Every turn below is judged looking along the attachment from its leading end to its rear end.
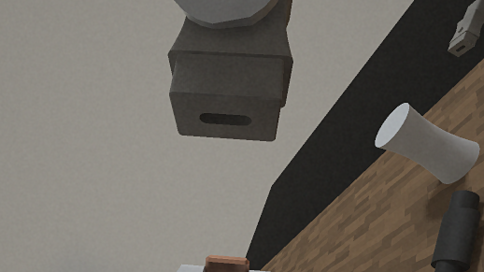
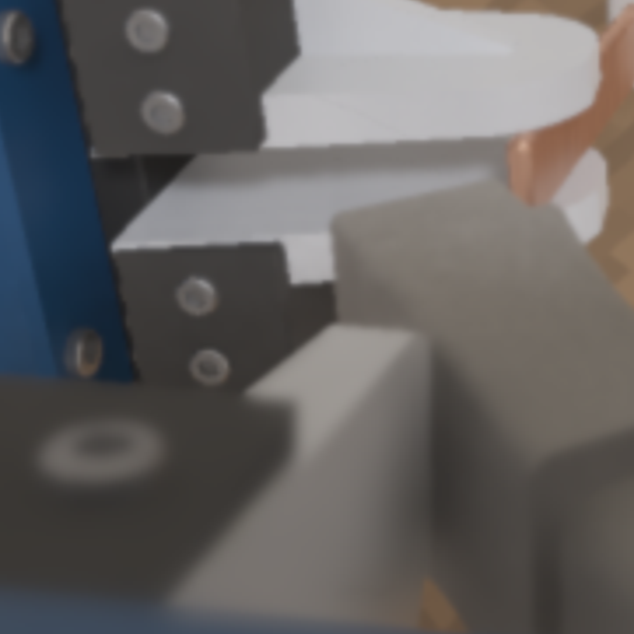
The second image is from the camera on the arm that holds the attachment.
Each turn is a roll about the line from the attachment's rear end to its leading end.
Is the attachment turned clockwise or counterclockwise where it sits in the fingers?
Clockwise

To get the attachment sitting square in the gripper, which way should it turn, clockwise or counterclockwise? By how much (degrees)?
4 deg counterclockwise
